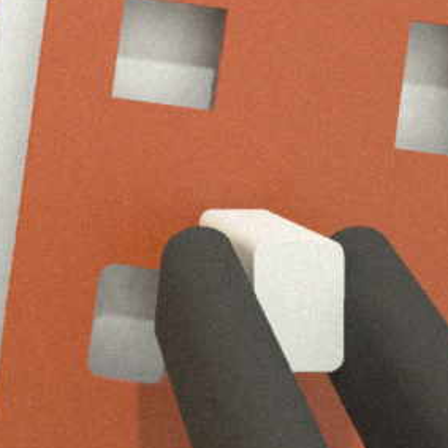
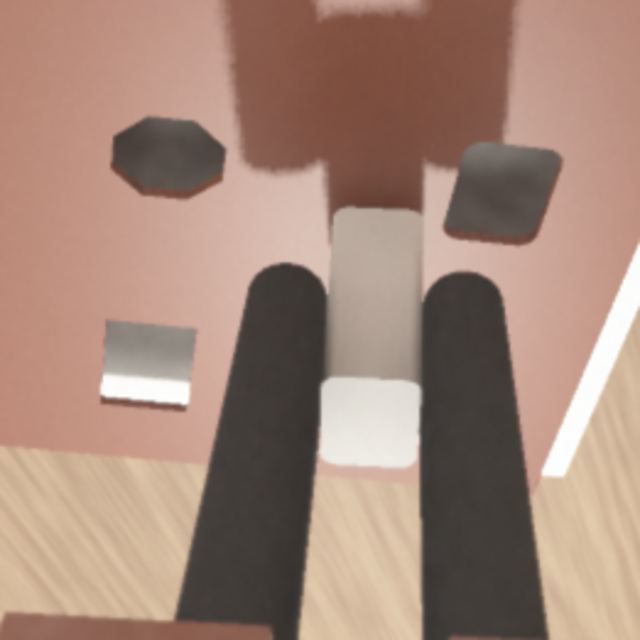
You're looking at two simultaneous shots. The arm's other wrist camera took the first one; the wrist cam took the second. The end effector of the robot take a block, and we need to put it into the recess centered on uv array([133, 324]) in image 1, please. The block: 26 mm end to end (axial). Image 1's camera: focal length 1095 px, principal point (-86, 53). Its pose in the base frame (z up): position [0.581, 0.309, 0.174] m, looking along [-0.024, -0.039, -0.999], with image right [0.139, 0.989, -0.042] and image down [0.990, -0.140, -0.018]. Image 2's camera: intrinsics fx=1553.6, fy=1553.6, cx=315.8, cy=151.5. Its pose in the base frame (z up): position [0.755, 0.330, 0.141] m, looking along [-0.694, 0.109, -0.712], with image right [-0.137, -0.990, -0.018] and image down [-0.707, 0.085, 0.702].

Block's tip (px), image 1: (236, 264)
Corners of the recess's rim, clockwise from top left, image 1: (101, 261), (182, 273), (166, 388), (85, 376)
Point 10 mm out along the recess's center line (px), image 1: (145, 341)
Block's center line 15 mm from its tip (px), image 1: (270, 287)
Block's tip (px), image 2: (377, 254)
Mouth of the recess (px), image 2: (501, 195)
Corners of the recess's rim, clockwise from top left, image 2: (467, 139), (568, 151), (533, 247), (439, 237)
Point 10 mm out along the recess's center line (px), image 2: (507, 259)
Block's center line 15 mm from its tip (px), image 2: (373, 349)
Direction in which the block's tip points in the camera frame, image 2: [0.06, -0.69, 0.73]
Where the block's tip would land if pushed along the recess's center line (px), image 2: (377, 245)
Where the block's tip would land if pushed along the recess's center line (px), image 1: (234, 262)
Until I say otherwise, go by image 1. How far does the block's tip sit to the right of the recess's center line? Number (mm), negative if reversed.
15
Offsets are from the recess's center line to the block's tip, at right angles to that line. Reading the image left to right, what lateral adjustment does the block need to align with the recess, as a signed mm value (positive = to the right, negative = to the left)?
-15 mm
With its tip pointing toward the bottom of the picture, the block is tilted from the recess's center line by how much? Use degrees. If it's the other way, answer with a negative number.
-1.2
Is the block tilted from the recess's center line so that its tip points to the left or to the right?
Left
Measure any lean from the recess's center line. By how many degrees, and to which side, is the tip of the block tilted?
2.4° to the left
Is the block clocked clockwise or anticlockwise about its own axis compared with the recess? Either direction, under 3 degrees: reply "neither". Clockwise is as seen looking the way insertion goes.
Anticlockwise
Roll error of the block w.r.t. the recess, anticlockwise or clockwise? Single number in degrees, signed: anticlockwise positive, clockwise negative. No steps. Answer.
7.7
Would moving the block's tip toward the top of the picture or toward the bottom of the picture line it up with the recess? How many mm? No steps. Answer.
9 mm down
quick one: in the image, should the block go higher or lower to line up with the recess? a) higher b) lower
b
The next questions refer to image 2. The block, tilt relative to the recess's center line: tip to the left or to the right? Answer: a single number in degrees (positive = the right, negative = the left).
2.3
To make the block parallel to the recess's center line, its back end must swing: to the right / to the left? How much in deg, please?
2.3 degrees right
